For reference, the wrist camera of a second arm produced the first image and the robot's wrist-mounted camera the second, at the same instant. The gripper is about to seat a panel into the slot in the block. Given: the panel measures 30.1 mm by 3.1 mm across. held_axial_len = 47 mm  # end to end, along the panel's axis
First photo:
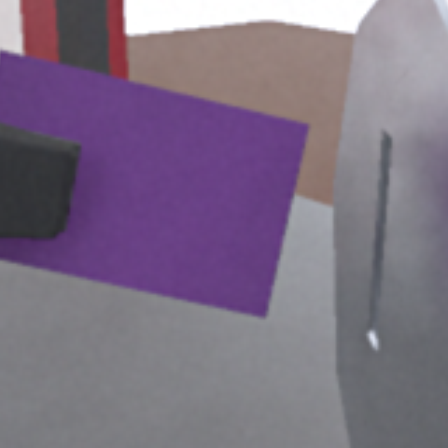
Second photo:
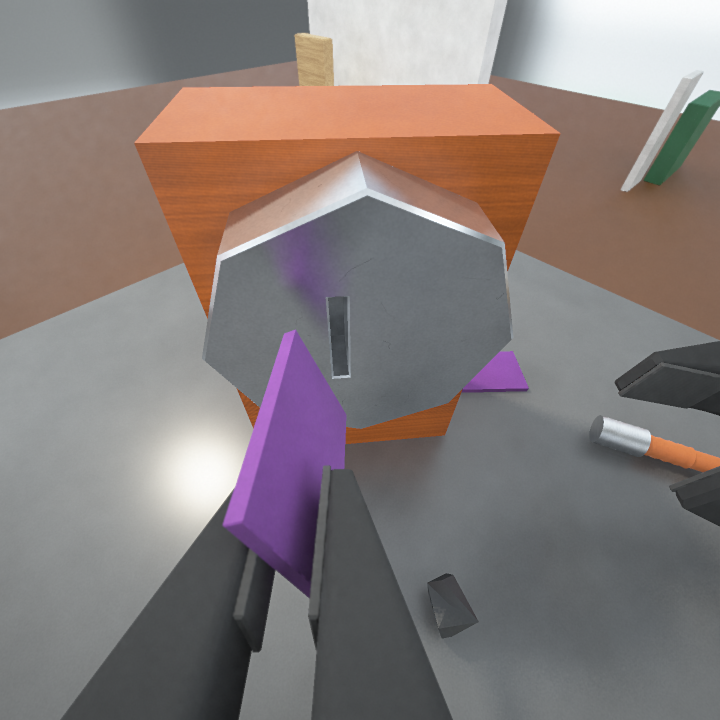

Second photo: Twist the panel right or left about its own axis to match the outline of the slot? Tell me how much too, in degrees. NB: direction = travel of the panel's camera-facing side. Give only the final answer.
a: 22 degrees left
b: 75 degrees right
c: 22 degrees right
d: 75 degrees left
c

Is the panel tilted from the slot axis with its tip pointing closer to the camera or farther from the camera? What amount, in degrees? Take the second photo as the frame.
13 degrees farther

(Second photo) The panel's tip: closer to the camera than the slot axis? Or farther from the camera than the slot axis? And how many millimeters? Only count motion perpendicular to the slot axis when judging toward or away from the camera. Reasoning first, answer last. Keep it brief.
The second photo: tip at [318, 377], slot at [339, 342]
The first photo: tip at [287, 221], slot at [379, 242]
Let g be the gap along the axis, d the offset away from the second photo's camera, and s the offset to the right in the second photo
s ≈ -6.4 mm
In the second photo it looks 8.4 mm out along the axis: 0.72 g + 0.69 d + 0.03 s = 8.4
In the first photo it looks -3.3 mm across the axis (down is positive): 0.93 d + 0.37 s = -3.3
Solving: g = 12.9 mm, d = -1.0 mm
Answer: 1.0 mm closer

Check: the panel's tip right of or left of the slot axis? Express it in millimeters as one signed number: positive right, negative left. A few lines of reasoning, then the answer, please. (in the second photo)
Tip at [318, 377], slot at [339, 342]
Gap along the axis ≈ 13.0 mm
Pushed straight in, it lands at [316, 341]
Its miss has a component of 22.8 px left
Scale that way ≈ 3.54 px/mm
Offset = 22.8 / 3.54 = 6.4 mm
Answer: -6.4

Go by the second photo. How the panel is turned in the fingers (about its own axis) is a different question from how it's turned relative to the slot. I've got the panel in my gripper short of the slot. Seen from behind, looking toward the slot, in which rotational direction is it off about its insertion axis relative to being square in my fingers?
Counter-clockwise

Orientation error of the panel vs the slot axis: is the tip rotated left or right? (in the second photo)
Right

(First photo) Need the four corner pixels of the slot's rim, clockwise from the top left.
[382, 132], [390, 141], [375, 345], [368, 331]

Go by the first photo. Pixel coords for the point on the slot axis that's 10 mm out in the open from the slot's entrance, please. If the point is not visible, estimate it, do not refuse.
[312, 243]

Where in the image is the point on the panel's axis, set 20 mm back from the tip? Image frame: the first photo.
[158, 192]

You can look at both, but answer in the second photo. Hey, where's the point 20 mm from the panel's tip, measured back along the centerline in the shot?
[309, 436]

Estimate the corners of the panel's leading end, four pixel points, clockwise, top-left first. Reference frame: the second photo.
[284, 333], [295, 328], [346, 414], [336, 417]

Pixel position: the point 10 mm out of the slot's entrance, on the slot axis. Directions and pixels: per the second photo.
[342, 369]

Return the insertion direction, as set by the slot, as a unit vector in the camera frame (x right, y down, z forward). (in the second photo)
[-0.10, -0.75, 0.65]

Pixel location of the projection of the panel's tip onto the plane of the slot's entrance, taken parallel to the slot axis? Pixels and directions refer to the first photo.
[370, 220]

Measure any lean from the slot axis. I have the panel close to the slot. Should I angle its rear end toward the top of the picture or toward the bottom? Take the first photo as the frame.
Bottom

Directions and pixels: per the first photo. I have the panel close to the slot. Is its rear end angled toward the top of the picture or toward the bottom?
Top

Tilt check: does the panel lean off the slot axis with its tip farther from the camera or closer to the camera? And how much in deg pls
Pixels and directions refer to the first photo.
1 degree closer

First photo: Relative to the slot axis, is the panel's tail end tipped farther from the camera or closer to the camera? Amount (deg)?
1 degree farther
